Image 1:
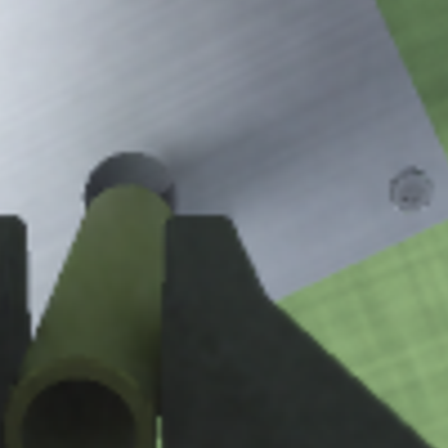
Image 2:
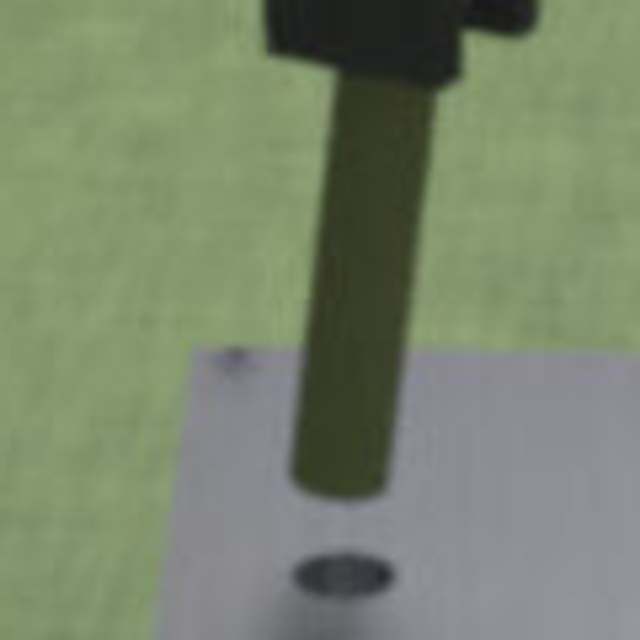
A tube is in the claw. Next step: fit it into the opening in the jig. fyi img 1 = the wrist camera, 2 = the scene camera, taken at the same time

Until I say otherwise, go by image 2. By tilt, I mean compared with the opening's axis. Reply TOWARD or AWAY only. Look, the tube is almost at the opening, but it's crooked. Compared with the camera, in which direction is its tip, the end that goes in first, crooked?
AWAY
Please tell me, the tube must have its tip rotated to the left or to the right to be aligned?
To the right.
